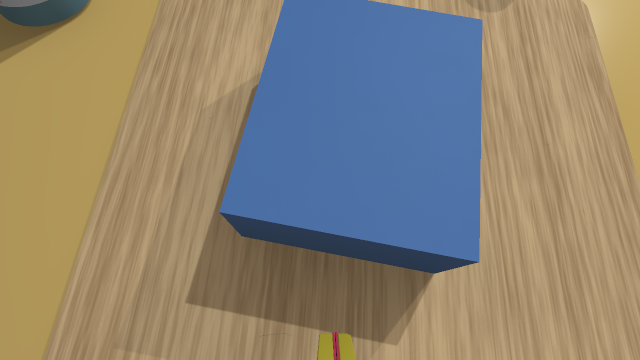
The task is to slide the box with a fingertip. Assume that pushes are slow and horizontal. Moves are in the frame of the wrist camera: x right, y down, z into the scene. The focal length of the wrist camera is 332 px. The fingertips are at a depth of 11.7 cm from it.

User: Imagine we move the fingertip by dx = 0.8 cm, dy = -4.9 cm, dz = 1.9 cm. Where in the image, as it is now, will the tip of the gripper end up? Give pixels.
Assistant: (352, 199)

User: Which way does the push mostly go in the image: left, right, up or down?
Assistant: up

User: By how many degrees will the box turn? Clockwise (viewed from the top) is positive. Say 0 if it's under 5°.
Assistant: 0
